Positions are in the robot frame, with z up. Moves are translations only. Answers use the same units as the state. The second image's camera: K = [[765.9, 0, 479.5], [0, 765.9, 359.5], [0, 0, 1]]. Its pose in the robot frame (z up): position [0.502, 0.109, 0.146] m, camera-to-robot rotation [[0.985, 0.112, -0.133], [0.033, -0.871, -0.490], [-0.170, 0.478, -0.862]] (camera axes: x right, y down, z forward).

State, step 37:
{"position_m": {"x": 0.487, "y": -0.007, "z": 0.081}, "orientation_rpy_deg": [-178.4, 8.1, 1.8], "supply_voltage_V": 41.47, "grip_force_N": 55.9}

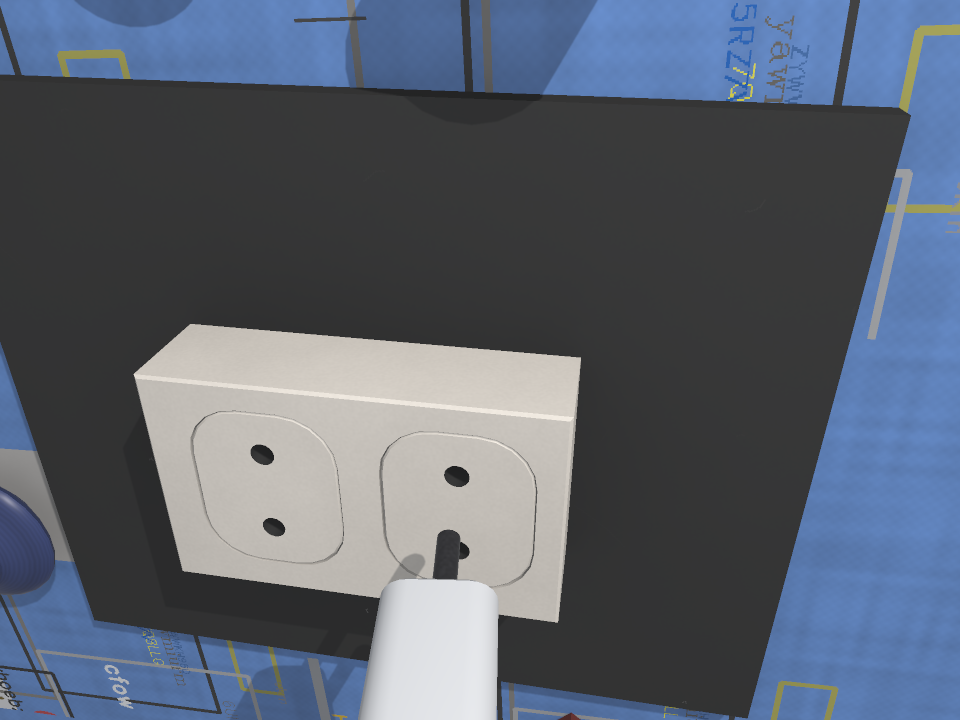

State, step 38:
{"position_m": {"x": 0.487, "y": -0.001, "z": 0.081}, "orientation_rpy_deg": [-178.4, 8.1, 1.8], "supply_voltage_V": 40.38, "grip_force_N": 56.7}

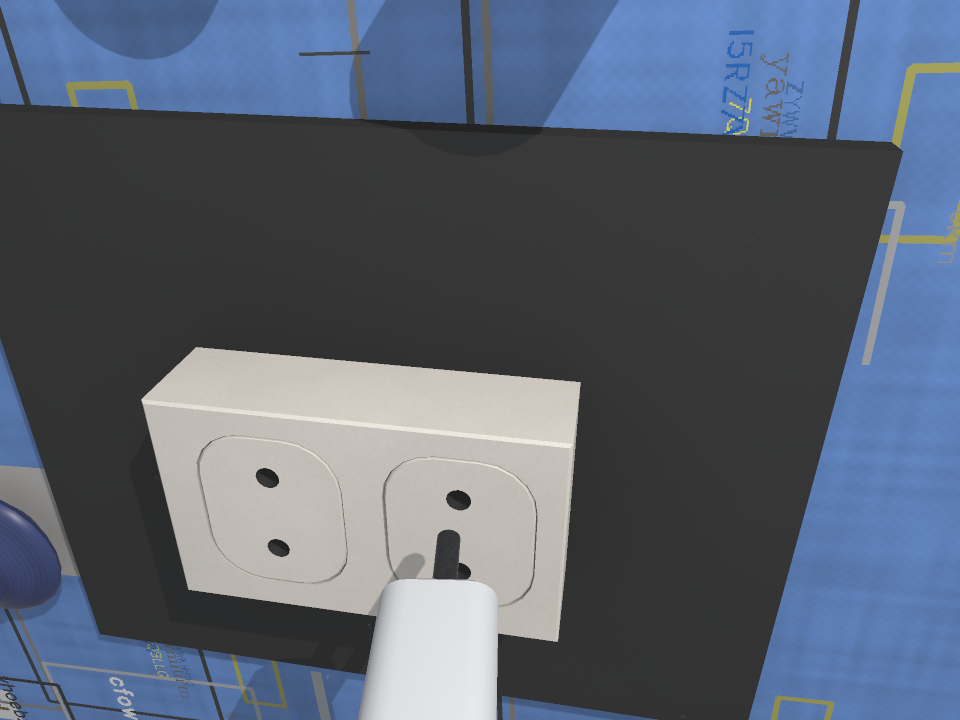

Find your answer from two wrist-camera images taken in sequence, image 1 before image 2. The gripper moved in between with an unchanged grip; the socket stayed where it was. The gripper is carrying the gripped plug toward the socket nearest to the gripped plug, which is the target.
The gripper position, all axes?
{"x": 0.487, "y": -0.001, "z": 0.081}
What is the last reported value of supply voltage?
40.38 V
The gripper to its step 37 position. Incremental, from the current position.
{"x": 0.000, "y": -0.006, "z": 0.000}
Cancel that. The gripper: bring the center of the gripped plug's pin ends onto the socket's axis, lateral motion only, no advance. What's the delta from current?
{"x": 0.000, "y": 0.001, "z": 0.000}
